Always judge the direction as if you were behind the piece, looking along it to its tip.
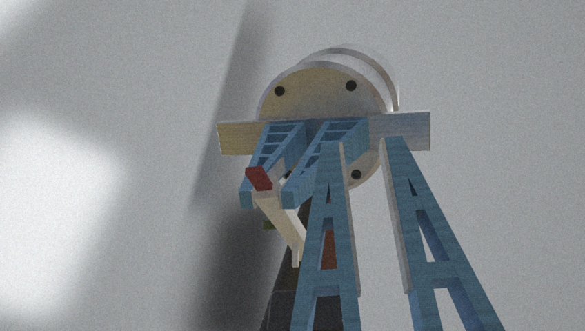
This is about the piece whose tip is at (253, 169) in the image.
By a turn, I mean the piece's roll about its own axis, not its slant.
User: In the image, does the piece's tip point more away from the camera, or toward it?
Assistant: Toward
